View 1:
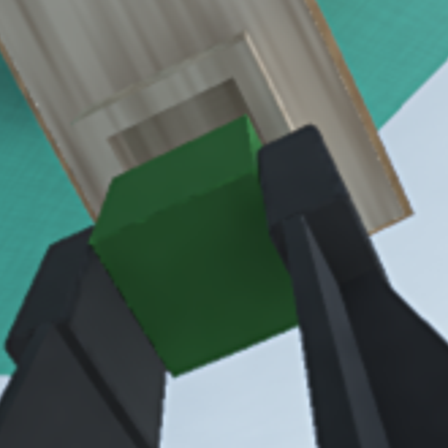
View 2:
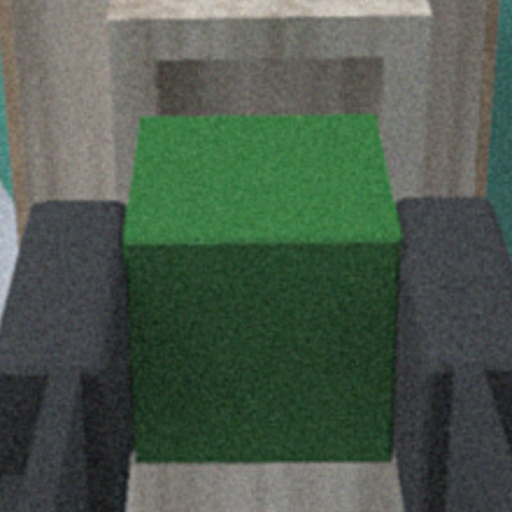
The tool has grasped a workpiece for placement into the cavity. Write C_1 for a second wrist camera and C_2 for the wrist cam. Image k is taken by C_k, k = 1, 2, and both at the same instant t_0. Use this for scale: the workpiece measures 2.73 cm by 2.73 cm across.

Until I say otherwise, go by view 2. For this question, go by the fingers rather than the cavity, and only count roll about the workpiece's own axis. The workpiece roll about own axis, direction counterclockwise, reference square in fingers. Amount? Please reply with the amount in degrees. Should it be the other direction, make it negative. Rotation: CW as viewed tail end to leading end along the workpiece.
0

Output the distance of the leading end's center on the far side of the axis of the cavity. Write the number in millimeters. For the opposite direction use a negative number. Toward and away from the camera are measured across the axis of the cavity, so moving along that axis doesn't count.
-2.8

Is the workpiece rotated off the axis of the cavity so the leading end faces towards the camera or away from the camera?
Away

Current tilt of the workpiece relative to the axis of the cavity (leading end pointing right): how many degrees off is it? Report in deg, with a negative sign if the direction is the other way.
1

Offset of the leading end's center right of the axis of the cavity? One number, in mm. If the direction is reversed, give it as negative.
-1.8

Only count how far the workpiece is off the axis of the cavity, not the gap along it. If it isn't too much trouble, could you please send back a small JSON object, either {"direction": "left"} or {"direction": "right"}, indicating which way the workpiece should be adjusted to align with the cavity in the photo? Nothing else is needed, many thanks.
{"direction": "right"}
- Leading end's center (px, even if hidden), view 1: (211, 208)
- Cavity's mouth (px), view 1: (200, 170)
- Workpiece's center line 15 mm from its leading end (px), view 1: (211, 241)
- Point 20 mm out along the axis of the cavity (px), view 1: (195, 202)
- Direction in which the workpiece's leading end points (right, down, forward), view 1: [0.02, -0.21, 0.98]
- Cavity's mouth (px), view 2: (269, 159)
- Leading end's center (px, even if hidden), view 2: (258, 217)
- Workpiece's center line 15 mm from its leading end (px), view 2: (260, 282)
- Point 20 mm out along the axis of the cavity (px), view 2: (274, 239)
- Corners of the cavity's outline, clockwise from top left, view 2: (154, 60), (384, 56), (377, 252), (161, 255)
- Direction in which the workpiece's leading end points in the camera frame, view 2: [0.01, -0.41, 0.91]
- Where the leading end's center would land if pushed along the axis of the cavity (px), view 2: (254, 142)
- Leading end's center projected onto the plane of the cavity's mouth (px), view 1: (214, 177)
